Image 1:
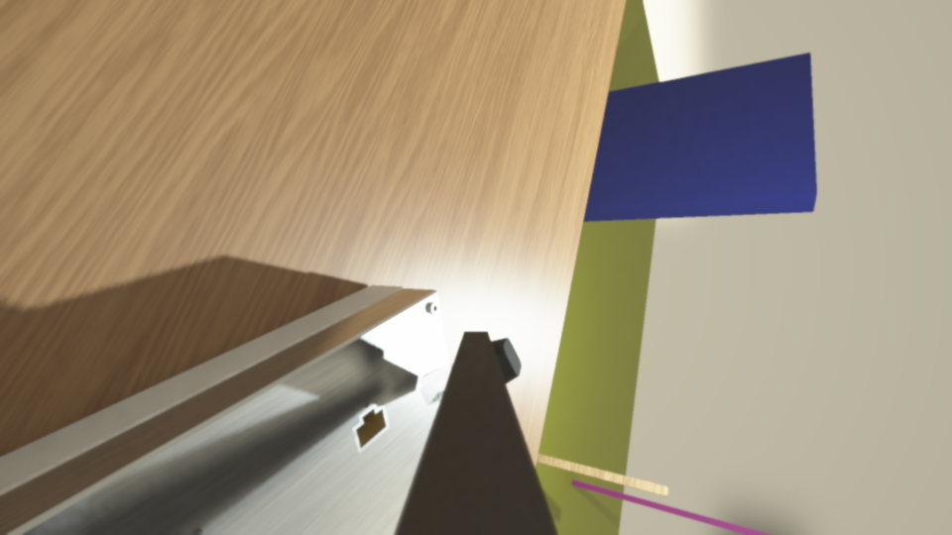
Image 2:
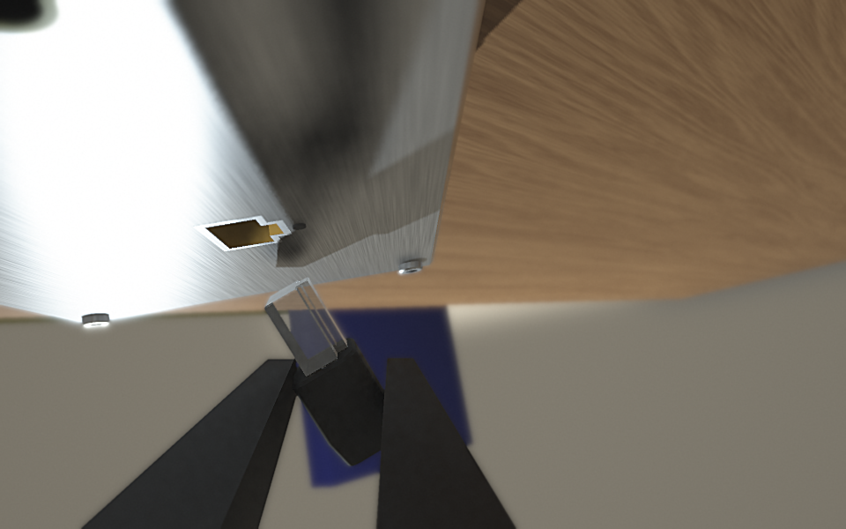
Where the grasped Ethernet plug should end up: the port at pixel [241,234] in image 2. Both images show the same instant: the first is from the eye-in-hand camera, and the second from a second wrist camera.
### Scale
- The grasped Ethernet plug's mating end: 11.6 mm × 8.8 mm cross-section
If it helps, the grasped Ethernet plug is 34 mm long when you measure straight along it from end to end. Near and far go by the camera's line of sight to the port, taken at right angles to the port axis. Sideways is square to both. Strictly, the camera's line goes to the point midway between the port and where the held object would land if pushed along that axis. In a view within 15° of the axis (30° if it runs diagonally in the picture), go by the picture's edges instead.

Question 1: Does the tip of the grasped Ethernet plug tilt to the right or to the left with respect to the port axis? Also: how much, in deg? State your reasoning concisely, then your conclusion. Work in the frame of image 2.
Tip at (281, 293)
30 mm back along its center line: (361, 422)
If it were straight, that would be at (303, 458)
The difference has a component of 66.2 px to the right
At about 5.46 px/mm, that's 66.2 / 5.46 = 12.1 mm
Its tail end leans asin(12.1 / 30) = 24° that way, so its tip points to the left
Final answer: left, 24°
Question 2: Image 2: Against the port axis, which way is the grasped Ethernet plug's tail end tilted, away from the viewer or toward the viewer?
away
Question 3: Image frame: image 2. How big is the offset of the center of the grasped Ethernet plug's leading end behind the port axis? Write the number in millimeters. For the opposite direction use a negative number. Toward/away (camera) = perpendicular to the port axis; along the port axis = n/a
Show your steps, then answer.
Image 2: tip at (281, 293), port at (241, 234)
Image 1: tip at (428, 390), port at (371, 427)
Let g be the gap along the axis, d the offset away from image 2's camera, and s the offset to the right in image 2
s ≈ 5.2 mm
In image 2 it looks 11.5 mm out along the axis: 0.95 g + 0.3 d - 0.01 s = 11.5
In image 1 it looks -17.0 mm across the axis (down is positive): -0.54 d - 0.84 s = -17.0
Solving: g = 4.8 mm, d = 23.4 mm
Final answer: +23.4
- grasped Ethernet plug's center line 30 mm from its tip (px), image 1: (501, 360)
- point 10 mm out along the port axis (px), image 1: (395, 434)
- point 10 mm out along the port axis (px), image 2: (249, 300)
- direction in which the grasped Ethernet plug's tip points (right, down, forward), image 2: [-0.48, -0.86, -0.19]
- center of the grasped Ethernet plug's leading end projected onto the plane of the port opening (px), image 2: (278, 268)
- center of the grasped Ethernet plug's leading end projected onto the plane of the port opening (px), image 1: (417, 388)
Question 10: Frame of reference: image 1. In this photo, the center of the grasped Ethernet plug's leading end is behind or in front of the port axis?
behind
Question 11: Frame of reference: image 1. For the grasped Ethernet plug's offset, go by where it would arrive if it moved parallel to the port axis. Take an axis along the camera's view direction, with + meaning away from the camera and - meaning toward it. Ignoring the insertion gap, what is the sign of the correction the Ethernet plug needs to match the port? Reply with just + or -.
-
